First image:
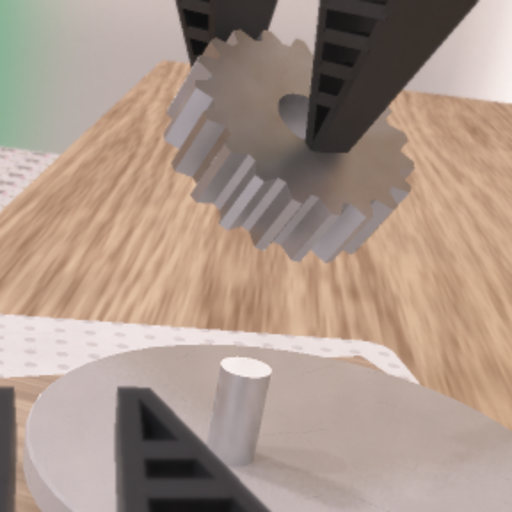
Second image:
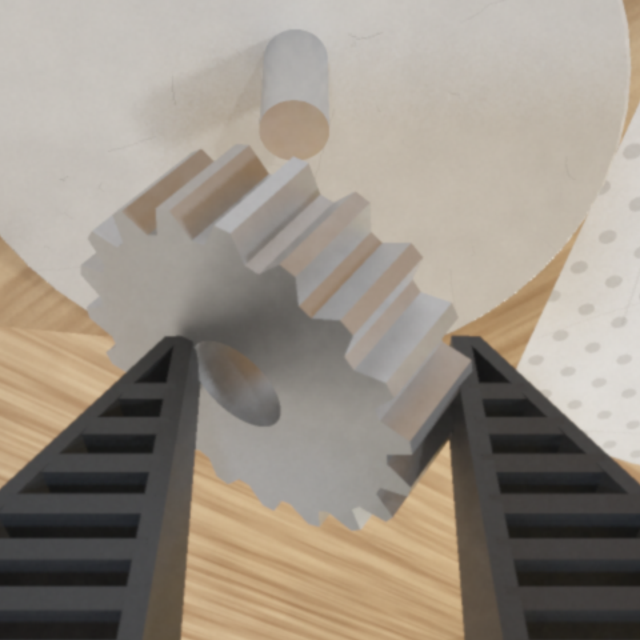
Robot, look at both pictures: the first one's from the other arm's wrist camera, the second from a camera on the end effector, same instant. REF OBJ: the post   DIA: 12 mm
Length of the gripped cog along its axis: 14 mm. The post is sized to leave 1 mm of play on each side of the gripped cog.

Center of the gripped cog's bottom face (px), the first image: (271, 167)
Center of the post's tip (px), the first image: (246, 367)
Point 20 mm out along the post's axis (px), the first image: (261, 286)
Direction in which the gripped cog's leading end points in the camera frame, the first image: [-0.36, 0.49, 0.79]
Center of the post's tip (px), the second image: (294, 131)
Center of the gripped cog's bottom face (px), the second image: (301, 316)
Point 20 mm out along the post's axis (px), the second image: (292, 205)
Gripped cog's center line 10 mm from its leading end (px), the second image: (256, 363)
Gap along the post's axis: 46.5 mm
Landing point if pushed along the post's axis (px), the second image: (303, 121)
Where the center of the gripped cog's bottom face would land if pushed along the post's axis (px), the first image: (235, 365)
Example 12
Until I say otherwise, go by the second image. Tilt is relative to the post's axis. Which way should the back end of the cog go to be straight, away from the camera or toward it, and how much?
Toward the camera, 2 degrees.
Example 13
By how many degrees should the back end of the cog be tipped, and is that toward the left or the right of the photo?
34°, toward the right.
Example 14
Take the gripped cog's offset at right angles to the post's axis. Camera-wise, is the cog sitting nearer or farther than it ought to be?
nearer
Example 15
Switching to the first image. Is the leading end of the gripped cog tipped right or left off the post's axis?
Left
